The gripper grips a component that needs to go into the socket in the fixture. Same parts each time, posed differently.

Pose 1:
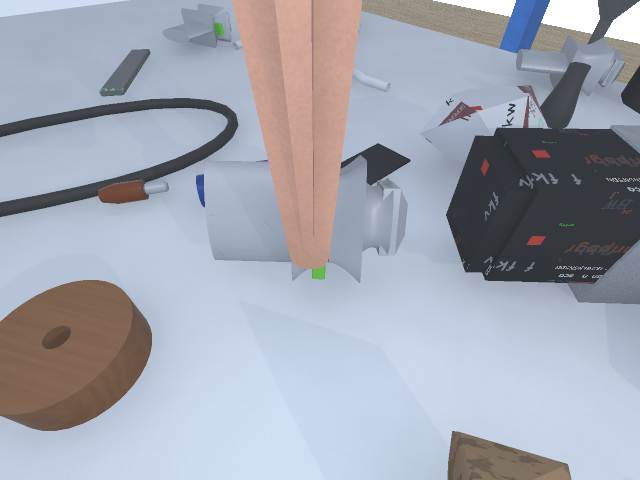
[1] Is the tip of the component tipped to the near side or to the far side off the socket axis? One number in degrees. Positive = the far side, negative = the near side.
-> 0
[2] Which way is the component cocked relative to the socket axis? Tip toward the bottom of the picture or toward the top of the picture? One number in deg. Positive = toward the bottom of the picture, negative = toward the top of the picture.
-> 0
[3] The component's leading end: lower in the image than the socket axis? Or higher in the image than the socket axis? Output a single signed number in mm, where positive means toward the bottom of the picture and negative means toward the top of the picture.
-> +5
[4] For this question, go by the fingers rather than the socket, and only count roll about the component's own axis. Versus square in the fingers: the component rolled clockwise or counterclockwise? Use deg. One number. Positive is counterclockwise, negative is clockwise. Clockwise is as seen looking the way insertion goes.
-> +28
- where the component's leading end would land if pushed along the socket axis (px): (469, 218)
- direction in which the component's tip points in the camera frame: [1.00, 0.03, -0.03]

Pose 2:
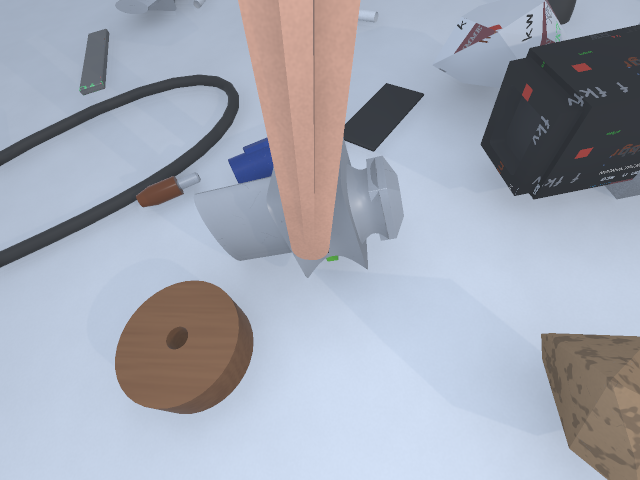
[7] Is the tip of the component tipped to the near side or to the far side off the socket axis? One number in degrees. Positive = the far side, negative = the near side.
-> -13
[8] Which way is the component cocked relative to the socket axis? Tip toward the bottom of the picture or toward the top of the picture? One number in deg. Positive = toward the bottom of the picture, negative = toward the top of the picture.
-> 0
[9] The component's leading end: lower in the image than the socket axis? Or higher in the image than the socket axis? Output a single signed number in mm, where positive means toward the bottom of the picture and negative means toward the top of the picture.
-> +14
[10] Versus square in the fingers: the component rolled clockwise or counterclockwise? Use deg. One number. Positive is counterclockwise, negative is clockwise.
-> -1
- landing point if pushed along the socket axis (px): (540, 167)
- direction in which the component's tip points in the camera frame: [0.96, -0.16, -0.25]

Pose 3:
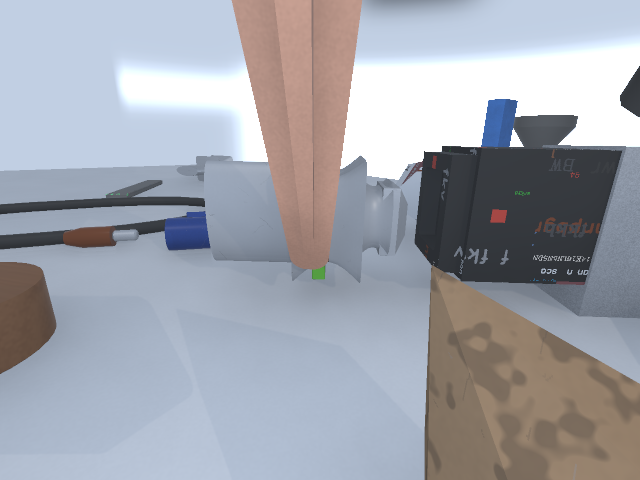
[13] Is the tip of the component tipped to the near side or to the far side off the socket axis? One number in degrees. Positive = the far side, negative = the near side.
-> 0
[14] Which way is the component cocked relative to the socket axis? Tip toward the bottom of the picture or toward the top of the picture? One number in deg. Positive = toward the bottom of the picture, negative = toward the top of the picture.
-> 0
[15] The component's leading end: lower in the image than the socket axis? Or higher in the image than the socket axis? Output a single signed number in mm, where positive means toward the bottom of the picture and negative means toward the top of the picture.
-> +4
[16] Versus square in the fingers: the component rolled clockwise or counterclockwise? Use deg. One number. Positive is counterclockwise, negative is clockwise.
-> +28
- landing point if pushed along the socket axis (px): (428, 217)
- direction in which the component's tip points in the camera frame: [1.00, 0.03, -0.03]
